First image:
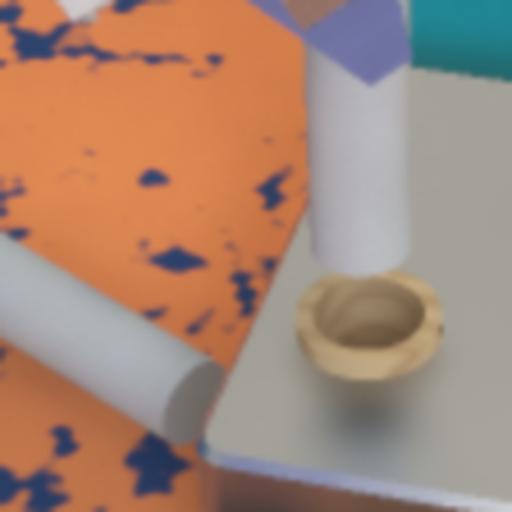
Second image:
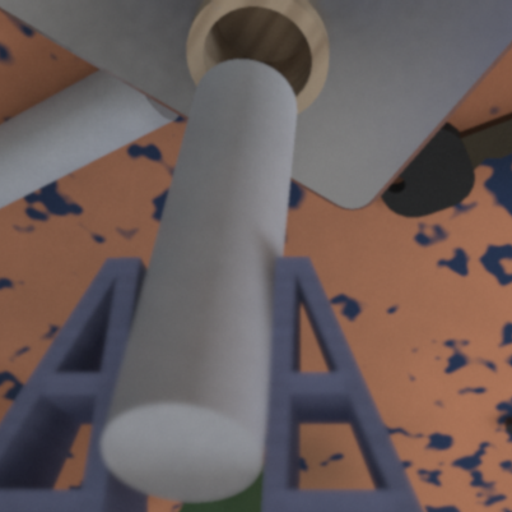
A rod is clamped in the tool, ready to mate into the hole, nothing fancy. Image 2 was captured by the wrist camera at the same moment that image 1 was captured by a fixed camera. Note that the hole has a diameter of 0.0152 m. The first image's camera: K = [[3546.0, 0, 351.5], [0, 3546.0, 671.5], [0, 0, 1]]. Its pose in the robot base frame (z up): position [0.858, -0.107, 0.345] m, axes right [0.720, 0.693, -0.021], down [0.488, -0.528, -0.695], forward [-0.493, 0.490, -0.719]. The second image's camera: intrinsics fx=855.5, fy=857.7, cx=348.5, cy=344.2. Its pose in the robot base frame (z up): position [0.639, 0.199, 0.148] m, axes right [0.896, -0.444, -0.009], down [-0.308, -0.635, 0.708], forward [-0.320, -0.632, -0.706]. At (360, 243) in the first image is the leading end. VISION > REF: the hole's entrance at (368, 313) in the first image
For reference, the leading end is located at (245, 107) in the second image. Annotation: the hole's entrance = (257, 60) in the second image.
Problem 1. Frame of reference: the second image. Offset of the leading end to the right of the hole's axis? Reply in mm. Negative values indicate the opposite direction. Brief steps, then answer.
Leading end at (245, 107), hole at (257, 60)
Gap along the axis ≈ 11.7 mm
Pushed straight in, it lands at (253, 64)
Its miss has a component of 3.2 px left
Scale that way ≈ 7.24 px/mm
Offset = 3.2 / 7.24 = 0.4 mm
Answer: -0.4
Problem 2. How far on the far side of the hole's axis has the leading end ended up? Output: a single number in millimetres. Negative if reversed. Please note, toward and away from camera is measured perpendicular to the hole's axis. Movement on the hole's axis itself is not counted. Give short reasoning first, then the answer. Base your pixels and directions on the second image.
The second image: leading end at (245, 107), hole at (257, 60)
The first image: leading end at (360, 243), hole at (368, 313)
Let g be the gap along the axis, d the offset away from the second image's camera, and s the offset to the right in the second image
s ≈ -0.4 mm
In the second image it looks 6.1 mm out along the axis: 0.46 g + 0.89 d = 6.1
In the first image it looks 9.2 mm out along the axis: 0.76 g - 0.06 d - 0.64 s = 9.2
Solving: g = 11.8 mm, d = 0.7 mm
Answer: +0.7
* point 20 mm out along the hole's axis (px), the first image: (365, 195)
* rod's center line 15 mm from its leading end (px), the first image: (358, 153)
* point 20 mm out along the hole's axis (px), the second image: (244, 137)
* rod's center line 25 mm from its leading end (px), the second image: (224, 224)
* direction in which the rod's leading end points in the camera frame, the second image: [0.01, -0.71, 0.71]
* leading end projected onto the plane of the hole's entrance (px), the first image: (362, 311)
